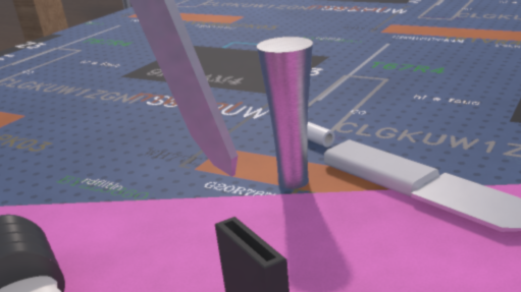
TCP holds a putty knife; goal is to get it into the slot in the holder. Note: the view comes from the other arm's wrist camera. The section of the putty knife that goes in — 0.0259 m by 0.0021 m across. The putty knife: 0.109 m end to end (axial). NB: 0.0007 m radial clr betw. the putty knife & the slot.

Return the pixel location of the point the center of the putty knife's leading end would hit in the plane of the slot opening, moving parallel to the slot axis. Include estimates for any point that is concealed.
(234, 245)

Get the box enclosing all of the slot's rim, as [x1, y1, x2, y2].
[223, 220, 276, 261]

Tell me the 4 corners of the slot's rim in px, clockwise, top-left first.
(223, 223), (232, 220), (276, 257), (266, 261)

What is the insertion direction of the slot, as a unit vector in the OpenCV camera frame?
[0.06, 0.82, 0.57]

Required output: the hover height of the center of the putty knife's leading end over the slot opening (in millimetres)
26 mm

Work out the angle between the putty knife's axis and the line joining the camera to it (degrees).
64 degrees

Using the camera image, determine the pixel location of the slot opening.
(248, 239)

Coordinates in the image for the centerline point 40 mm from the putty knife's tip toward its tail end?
(162, 29)

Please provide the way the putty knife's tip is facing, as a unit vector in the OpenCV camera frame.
[0.30, 0.75, 0.59]

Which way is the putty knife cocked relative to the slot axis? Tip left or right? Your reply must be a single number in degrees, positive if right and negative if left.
14

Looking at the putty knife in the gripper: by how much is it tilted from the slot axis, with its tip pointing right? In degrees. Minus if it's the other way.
14

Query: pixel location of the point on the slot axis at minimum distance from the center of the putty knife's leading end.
(239, 164)

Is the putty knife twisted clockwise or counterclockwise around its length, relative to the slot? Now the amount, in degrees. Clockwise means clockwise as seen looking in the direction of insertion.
clockwise, 1 degree

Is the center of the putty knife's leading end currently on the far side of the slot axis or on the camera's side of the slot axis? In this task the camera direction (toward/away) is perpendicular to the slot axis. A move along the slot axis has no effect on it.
camera's side

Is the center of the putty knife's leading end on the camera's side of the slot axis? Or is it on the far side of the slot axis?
camera's side

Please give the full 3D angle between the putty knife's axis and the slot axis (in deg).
14 degrees
